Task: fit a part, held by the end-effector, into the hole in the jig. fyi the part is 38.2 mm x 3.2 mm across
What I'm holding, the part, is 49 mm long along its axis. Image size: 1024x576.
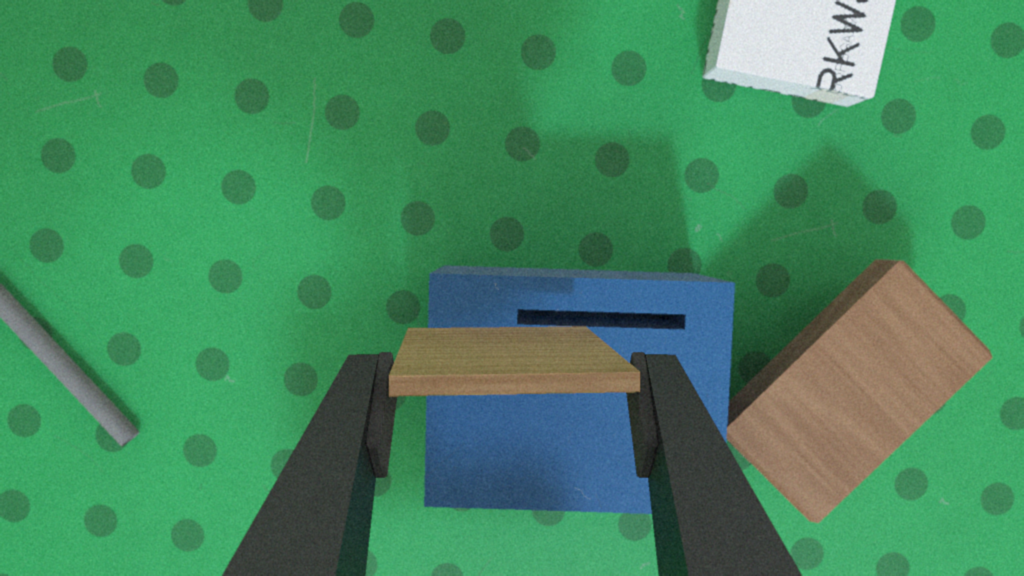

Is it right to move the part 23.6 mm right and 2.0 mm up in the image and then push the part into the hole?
Not yet. Tilt the part's back end 4 degrees left, pivoting on its leading end. Then make that move, and push it straight in.
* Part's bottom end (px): x=497, y=334
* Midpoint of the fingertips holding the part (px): x=511, y=368
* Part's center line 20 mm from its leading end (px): x=503, y=350
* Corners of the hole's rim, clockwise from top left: x=517, y=309, x=685, y=314, x=685, y=329, x=516, y=324
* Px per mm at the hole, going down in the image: 4.3
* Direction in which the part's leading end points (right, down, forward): [-0.08, -0.09, 0.99]
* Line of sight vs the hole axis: 9 degrees

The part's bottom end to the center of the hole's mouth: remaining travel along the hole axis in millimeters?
Hard to tell from nearly end-on: about 1 to 20 mm. A look from the side would settle it.
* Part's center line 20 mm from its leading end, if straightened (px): x=495, y=348
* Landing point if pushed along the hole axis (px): x=498, y=328
